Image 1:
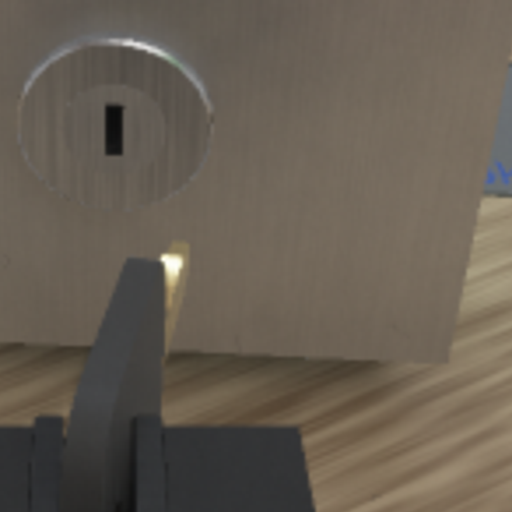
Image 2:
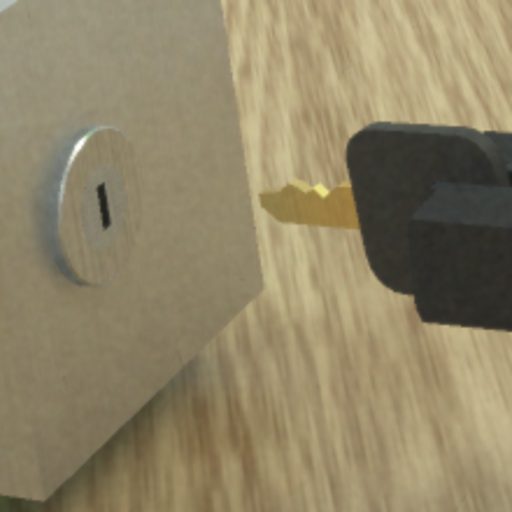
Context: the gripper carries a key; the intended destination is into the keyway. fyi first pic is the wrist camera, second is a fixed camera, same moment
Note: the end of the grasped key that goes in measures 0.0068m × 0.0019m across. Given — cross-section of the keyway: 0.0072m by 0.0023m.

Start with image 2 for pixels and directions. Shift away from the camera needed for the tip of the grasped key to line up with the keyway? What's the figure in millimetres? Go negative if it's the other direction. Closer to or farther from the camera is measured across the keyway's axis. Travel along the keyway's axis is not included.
-7.7

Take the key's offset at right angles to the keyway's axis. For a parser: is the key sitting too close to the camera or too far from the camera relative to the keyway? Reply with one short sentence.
It is too far from the camera.

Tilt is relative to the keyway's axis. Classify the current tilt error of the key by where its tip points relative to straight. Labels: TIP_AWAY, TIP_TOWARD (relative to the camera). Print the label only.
TIP_AWAY

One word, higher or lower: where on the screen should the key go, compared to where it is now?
lower

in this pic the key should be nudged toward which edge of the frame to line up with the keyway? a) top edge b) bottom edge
b

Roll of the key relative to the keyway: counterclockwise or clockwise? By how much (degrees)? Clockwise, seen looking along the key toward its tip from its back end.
0°
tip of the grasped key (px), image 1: (181, 250)
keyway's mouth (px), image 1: (114, 130)
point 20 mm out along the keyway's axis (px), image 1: (102, 226)
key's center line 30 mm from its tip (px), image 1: (121, 443)
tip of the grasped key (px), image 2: (263, 197)
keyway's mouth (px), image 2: (103, 206)
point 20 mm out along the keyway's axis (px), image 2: (218, 216)
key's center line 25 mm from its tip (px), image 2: (398, 209)
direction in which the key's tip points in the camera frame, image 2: [-0.79, 0.00, 0.62]
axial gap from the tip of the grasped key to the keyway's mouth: 23.0 mm
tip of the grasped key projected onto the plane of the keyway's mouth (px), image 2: (131, 186)
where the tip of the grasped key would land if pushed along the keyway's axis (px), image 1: (182, 136)
